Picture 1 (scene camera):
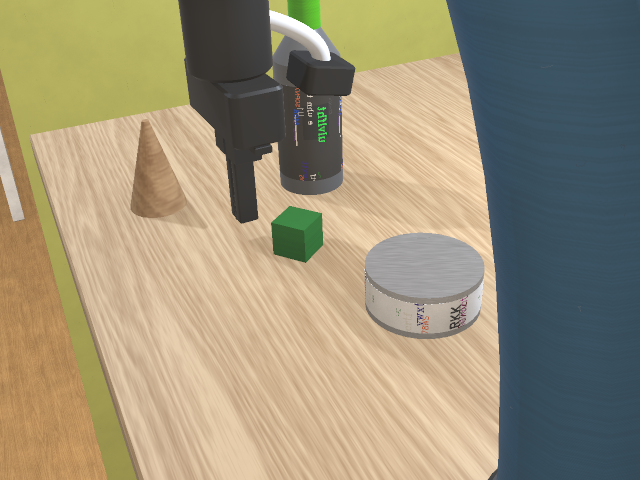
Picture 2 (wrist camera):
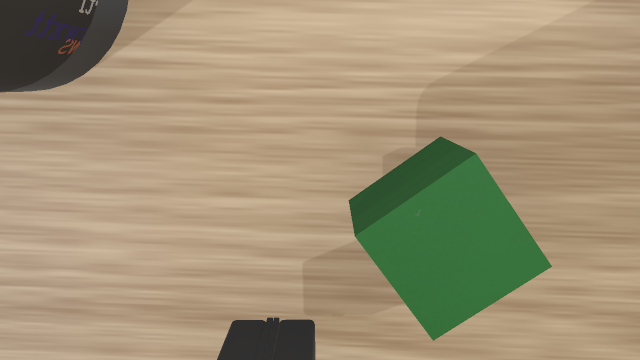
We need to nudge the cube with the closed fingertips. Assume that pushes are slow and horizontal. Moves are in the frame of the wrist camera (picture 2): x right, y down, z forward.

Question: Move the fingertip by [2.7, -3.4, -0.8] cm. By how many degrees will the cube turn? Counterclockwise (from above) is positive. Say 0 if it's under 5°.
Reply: -38
